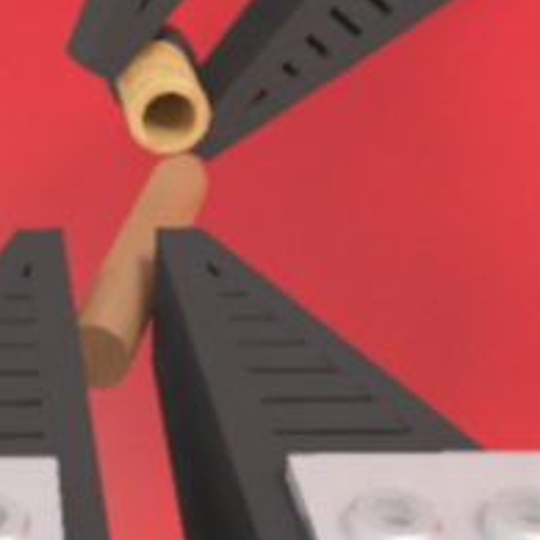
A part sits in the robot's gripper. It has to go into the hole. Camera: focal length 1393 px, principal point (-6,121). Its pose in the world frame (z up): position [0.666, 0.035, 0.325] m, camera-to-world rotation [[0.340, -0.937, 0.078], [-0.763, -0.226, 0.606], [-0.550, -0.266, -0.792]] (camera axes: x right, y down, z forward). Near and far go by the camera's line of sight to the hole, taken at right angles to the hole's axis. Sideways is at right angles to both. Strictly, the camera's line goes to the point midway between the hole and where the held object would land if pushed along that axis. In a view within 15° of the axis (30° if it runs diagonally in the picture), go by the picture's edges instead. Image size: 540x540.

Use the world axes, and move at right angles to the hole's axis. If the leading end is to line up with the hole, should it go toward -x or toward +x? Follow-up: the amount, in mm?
+x, 2.5 mm

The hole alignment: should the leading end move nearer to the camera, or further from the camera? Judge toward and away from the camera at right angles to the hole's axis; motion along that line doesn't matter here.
nearer

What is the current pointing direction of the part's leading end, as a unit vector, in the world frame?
[0.49, 0.38, -0.78]

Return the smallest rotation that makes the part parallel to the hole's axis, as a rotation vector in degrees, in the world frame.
[15, 2, 10]

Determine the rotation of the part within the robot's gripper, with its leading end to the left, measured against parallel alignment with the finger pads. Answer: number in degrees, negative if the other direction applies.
-18.1

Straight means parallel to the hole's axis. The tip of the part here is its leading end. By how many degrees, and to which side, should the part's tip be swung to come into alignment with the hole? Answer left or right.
17.3 degrees, left

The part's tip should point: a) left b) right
a
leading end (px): (185,170)
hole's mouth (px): (169,117)
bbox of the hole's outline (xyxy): [141, 91, 196, 143]
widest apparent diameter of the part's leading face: 35 px
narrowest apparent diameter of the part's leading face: 32 px
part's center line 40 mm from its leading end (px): (107,330)
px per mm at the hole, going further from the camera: 7.5
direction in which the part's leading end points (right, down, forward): [0.30, -0.34, 0.89]
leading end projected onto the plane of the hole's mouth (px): (174,142)
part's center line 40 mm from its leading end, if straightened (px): (244,328)
